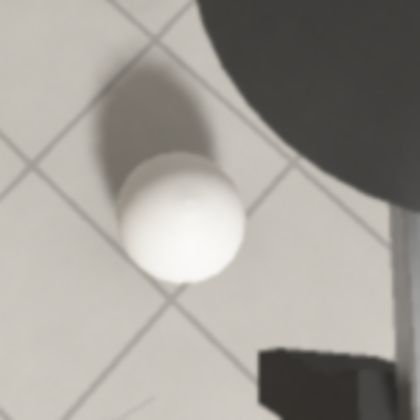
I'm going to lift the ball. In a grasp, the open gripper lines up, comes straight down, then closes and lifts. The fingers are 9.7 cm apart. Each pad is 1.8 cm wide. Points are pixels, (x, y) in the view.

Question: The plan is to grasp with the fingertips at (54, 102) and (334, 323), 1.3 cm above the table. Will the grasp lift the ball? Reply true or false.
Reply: true
